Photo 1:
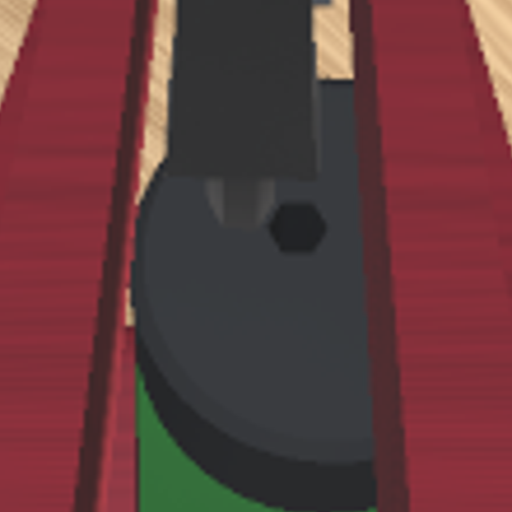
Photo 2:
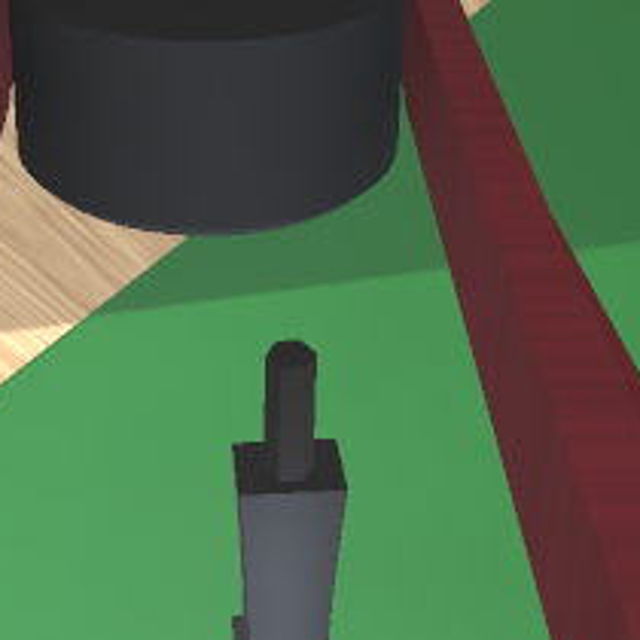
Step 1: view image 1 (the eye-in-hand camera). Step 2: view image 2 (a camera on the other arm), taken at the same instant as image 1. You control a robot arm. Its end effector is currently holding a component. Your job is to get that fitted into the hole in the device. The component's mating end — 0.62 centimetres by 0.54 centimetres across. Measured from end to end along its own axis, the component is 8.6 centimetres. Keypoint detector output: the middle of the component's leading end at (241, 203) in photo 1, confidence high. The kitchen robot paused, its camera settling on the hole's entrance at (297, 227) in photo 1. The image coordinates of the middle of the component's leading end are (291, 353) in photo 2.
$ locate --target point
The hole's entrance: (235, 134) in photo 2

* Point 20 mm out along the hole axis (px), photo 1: (303, 150)
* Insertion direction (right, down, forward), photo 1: [-0.02, 0.55, 0.83]
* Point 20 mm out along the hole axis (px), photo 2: (235, 280)
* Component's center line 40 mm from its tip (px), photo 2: (285, 609)
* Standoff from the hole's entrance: 25.2 mm
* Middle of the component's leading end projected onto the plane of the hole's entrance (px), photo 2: (295, 164)
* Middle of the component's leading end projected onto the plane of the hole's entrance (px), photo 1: (239, 297)
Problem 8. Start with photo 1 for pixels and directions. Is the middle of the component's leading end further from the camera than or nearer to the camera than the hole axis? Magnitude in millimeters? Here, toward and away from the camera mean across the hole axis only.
Nearer, 8.1 mm
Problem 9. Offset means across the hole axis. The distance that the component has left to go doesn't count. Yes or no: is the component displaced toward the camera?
Yes
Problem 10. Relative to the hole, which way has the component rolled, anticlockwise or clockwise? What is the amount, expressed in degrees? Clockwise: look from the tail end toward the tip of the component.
0°
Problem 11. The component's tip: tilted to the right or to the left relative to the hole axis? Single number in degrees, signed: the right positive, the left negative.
0
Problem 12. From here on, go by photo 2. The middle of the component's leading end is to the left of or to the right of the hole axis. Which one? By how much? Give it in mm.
Right, 6.8 mm
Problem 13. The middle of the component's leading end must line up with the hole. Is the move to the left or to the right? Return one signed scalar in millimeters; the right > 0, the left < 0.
-6.8
